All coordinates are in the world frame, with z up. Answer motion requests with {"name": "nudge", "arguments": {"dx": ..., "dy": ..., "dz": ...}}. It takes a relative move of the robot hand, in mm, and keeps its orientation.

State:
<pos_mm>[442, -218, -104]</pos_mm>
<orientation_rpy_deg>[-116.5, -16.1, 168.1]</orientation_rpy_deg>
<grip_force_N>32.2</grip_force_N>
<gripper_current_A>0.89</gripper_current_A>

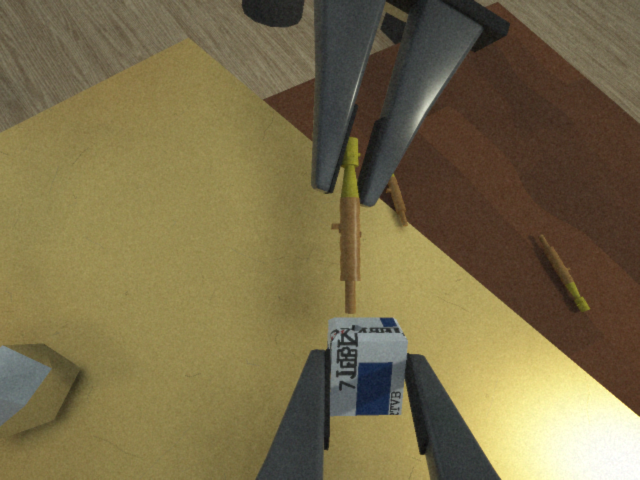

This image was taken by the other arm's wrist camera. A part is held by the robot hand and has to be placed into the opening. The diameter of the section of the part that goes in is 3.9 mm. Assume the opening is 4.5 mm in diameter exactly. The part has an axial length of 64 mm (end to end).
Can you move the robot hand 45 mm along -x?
{"name": "nudge", "arguments": {"dx": -45, "dy": 0, "dz": 0}}
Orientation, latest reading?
[-116.5, -16.1, 168.1]
